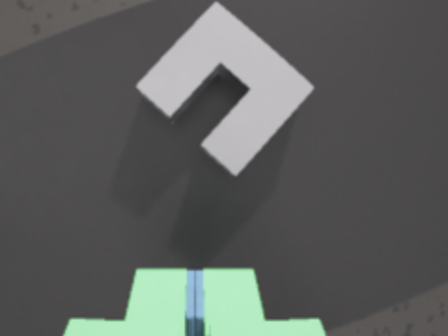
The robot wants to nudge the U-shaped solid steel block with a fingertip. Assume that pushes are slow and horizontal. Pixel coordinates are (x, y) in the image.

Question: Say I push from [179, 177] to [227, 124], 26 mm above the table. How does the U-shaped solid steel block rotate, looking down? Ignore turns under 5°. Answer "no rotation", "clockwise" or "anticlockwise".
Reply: anticlockwise
